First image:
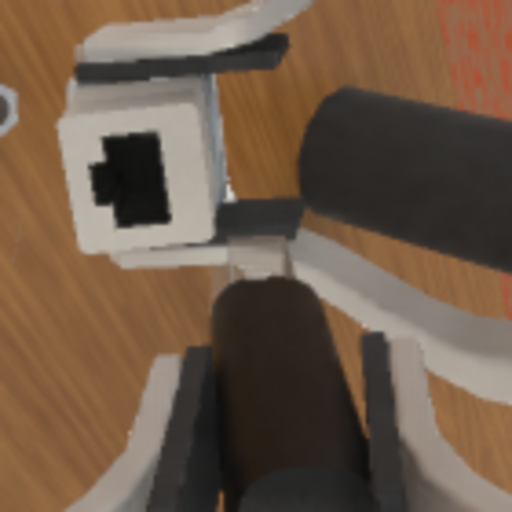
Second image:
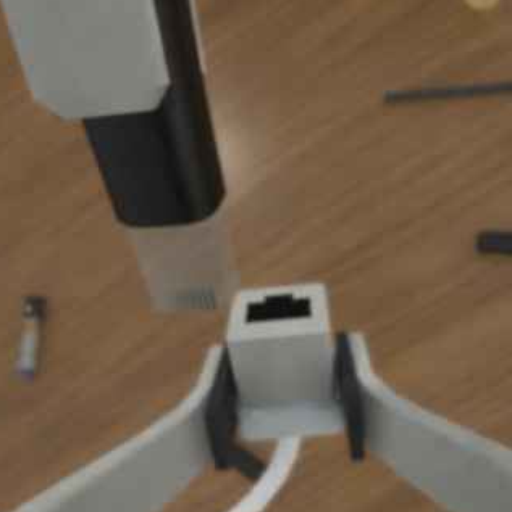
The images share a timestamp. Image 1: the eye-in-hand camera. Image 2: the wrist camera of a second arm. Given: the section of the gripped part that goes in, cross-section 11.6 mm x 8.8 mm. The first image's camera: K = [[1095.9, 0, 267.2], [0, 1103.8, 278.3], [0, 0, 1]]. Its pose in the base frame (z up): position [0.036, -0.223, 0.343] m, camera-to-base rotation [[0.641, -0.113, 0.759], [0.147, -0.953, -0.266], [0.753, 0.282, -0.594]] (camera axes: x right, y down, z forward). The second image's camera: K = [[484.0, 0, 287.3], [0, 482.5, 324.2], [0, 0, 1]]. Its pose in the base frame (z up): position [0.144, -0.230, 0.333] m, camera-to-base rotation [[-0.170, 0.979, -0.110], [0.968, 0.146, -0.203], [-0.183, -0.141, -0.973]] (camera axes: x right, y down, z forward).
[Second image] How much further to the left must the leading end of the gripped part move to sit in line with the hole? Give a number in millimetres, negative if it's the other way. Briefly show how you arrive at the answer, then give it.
Tip at (199, 299), hole at (278, 310)
Gap along the axis ≈ 11.7 mm
Pushed straight in, it lands at (214, 359)
Its miss has a component of 72.2 px to the left
Scale that way ≈ 5.67 px/mm
Offset = 72.2 / 5.67 = 12.7 mm
Answer: -12.7

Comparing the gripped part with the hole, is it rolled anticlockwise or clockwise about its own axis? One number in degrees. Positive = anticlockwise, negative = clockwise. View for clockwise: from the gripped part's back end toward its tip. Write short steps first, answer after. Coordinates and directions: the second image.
Across its tip, its midline runs from (163, 300) to (236, 298)
Matched to the hole, that would run from (162, 303) to (236, 295)
So it's rolled about 8° clockwise
Answer: -8

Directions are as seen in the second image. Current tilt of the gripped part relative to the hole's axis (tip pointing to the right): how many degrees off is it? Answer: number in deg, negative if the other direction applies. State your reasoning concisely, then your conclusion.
Tip at (199, 299)
20 mm back along its center line: (163, 171)
If it were straight, that would be at (166, 167)
The difference has a component of 2.9 px to the left
At about 7.88 px/mm, that's 2.9 / 7.88 = 0.4 mm
Its back end leans asin(0.4 / 20) = 1° that way, so its tip points to the right
Answer: 1

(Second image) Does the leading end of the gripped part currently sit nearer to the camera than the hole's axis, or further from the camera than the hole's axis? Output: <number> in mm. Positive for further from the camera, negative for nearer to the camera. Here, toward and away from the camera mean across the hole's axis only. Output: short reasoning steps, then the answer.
The second image: tip at (199, 299), hole at (278, 310)
The first image: tip at (255, 281), hole at (137, 180)
Let g be the gap along the axis, d the offset away from the second image's camera, and s the offset to the right in the second image
s ≈ -12.7 mm
In the second image it looks 3.3 mm out along the axis: 0.85 g + 0.52 d + 0.04 s = 3.3
In the first image it looks 16.9 mm across the axis (right is positive): -0.83 d - 0.56 s = 16.9
Solving: g = 11.7 mm, d = -11.8 mm
Answer: -11.8

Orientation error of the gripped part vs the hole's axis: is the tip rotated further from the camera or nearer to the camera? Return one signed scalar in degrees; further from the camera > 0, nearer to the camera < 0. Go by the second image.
4

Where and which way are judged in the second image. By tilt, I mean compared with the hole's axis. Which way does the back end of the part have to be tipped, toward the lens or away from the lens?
Away from the lens
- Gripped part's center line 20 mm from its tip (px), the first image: (270, 355)
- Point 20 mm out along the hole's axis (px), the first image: (120, 235)
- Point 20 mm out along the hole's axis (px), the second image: (263, 208)
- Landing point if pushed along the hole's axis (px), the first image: (254, 246)

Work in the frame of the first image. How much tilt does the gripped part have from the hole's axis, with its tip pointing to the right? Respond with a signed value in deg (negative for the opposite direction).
-4

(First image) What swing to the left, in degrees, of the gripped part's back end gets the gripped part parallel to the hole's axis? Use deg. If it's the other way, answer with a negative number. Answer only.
4
